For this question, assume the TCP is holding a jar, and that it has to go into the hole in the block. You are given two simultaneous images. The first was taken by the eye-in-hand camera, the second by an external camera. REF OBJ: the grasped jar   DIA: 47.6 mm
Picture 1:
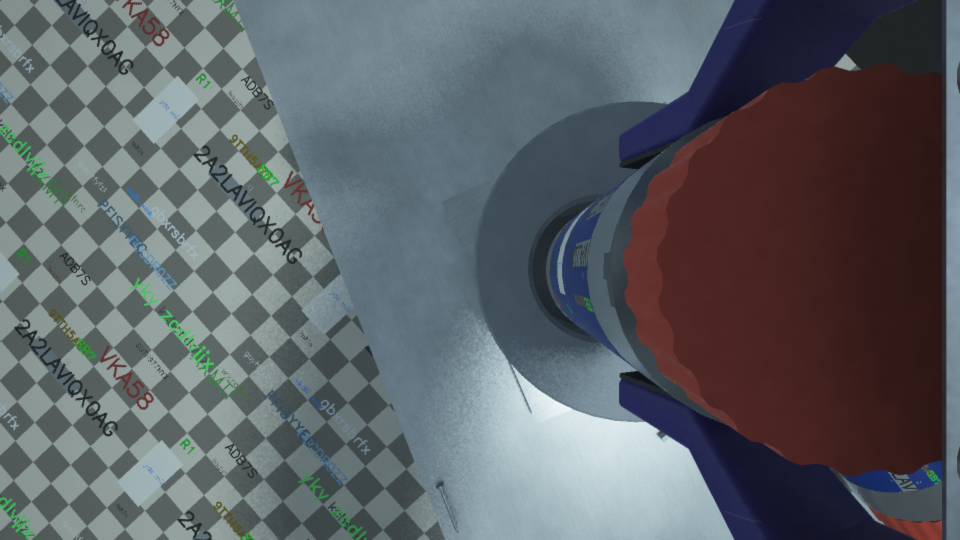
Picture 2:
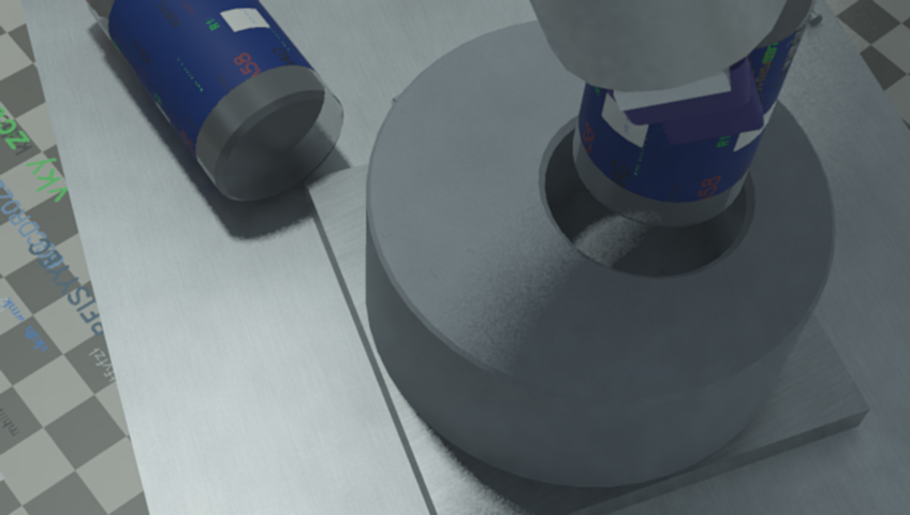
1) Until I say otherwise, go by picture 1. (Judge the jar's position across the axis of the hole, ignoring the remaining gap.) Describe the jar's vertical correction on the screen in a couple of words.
Move it up
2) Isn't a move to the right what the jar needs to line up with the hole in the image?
Yes
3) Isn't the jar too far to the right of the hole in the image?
No
